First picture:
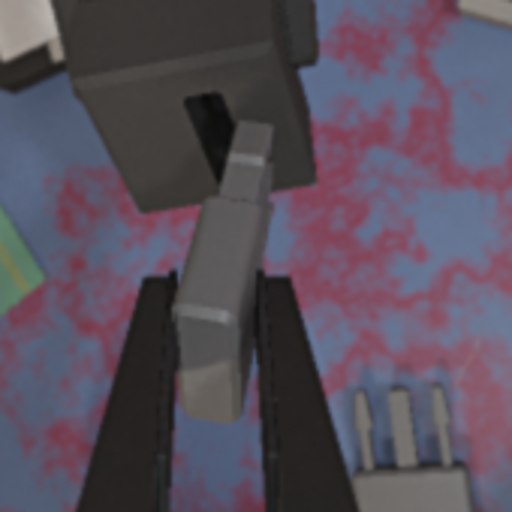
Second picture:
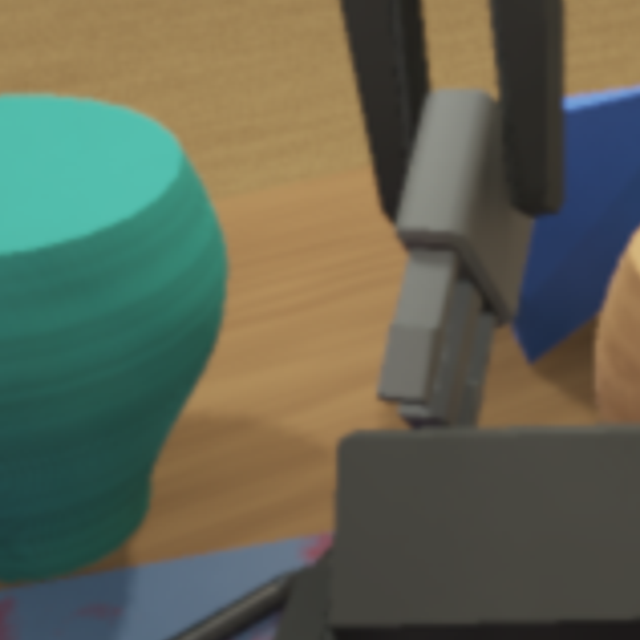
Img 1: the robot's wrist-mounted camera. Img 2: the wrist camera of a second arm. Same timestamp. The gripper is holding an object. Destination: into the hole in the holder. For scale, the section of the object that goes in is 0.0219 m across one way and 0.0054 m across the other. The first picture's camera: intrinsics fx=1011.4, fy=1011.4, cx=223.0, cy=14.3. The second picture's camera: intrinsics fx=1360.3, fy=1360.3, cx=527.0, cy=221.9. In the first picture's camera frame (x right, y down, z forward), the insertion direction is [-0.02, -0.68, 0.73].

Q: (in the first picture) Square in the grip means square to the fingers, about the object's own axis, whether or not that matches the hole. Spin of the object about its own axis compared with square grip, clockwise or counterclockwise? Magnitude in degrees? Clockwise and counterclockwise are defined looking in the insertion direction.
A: Counterclockwise, 2°
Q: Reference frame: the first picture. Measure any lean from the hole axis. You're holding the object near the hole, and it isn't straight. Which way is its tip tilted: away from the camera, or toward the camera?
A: away
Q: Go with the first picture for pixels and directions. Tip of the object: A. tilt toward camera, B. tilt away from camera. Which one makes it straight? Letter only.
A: A
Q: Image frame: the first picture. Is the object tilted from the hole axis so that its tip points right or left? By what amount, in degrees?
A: Right, 13°
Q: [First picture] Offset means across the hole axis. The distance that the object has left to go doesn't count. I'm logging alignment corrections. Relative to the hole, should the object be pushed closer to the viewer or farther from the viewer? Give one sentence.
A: It should be pushed farther from the viewer.
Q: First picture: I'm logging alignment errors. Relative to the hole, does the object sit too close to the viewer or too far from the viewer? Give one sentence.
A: It sits too close to the viewer.
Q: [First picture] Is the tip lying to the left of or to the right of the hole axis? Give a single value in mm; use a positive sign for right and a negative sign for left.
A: 5.6
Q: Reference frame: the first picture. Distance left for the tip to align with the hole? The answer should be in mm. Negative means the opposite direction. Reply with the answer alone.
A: 5.6
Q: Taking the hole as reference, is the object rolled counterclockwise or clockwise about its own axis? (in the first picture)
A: Clockwise
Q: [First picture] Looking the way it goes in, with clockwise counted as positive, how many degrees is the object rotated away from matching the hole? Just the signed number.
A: +12
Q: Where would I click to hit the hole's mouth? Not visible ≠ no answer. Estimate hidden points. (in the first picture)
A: [219, 141]
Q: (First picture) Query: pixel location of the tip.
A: [256, 167]
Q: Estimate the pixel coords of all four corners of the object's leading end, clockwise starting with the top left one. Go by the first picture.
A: [237, 120], [273, 124], [273, 211], [240, 206]
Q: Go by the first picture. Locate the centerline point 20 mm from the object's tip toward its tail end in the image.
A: [230, 274]
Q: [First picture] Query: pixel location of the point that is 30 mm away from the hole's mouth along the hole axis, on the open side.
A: [223, 308]
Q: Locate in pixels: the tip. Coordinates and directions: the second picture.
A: [425, 426]
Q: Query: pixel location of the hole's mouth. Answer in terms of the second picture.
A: [480, 487]
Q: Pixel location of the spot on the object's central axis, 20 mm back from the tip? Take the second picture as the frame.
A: [462, 259]
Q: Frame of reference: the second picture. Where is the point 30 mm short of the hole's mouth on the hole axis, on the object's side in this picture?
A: [477, 241]
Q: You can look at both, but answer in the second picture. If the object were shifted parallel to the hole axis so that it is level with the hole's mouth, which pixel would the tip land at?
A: [425, 487]
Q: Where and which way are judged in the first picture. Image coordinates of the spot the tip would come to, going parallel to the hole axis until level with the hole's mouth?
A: [254, 133]
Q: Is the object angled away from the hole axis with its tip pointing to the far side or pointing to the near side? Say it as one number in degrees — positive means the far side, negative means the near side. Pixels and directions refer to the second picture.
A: 7
